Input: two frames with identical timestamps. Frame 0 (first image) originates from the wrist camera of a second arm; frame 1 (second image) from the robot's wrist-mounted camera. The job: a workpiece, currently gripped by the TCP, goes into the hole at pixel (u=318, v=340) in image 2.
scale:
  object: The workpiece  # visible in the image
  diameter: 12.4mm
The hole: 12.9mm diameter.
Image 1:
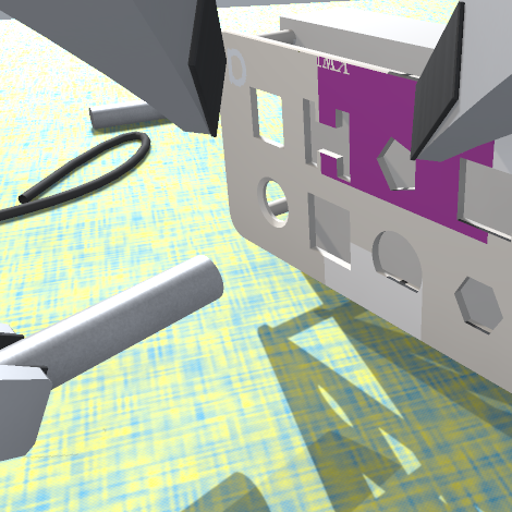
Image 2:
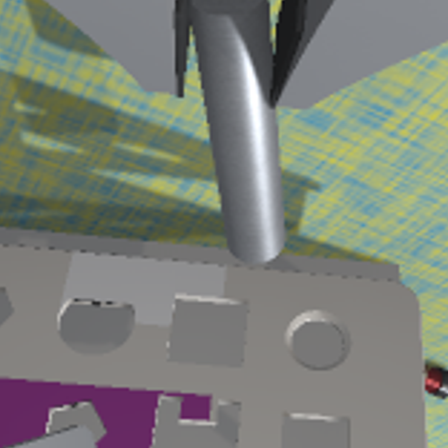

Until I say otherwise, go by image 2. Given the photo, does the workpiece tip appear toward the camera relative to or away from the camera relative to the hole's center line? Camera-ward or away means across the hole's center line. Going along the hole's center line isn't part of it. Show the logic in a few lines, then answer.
Image 2: tip at (256, 238), hole at (318, 340)
Image 1: tip at (207, 277), hole at (272, 202)
Let g be the gap along the axis, d the offset away from image 2's camera, and s the offset to the right in image 2
s ≈ -18.0 mm
In image 2 it looks 16.5 mm out along the axis: 0.46 g + 0.88 d + 0.08 s = 16.5
In image 1 it looks 21.7 mm out along the axis: 0.86 g + 0.29 d + 0.42 s = 21.7
Solving: g = 33.0 mm, d = 3.2 mm
=> away

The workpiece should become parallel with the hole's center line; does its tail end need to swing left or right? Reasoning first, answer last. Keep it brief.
Tip at (256, 238)
50 mm back along its center line: (236, 64)
If it were straight, that would be at (276, 71)
The difference has a component of 41.6 px left
At about 6.09 px/mm, that's 41.6 / 6.09 = 6.8 mm
Its tail end leans asin(6.8 / 50) = 8° that way, so its tip points right
=> right

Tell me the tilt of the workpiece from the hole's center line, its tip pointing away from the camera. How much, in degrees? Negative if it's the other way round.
0
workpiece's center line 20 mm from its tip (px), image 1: (140, 311)
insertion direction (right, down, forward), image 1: [0.73, -0.29, 0.62]
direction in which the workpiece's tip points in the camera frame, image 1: [0.63, -0.34, 0.70]
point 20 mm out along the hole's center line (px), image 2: (329, 298)
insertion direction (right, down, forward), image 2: [-0.11, 0.60, 0.79]
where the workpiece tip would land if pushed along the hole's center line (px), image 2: (246, 314)
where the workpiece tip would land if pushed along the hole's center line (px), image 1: (309, 236)
